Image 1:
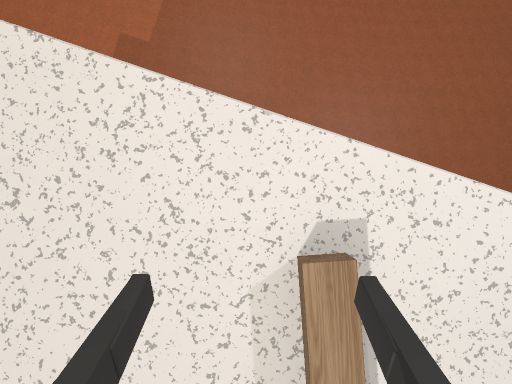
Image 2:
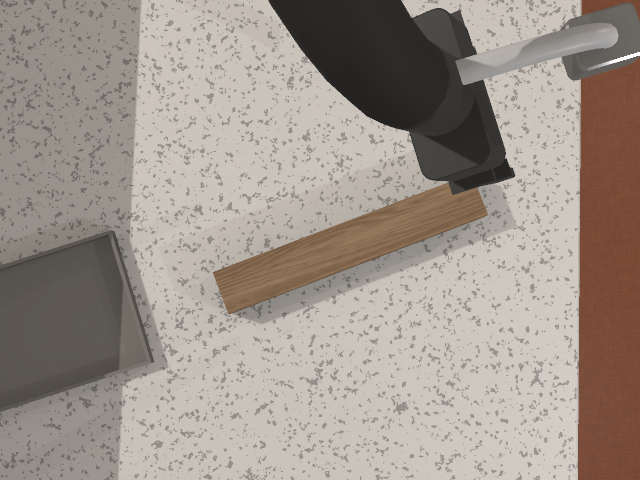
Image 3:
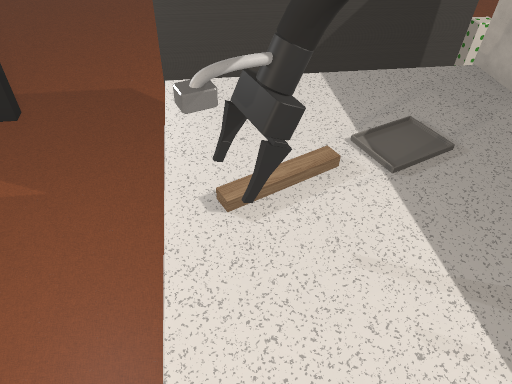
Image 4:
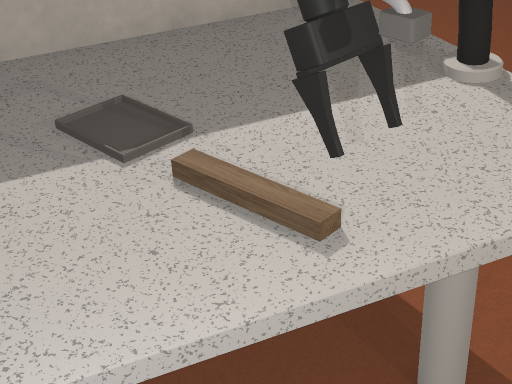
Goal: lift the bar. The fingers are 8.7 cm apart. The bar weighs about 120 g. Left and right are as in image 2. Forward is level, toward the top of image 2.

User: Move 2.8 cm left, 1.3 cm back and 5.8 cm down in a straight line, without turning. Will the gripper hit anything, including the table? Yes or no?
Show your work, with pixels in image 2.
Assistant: Path of the gripper's tip: (485, 115) to (436, 147)
Height above the table: 9.5 cm to 3.7 cm
Nothing is in the way.
Answer: No
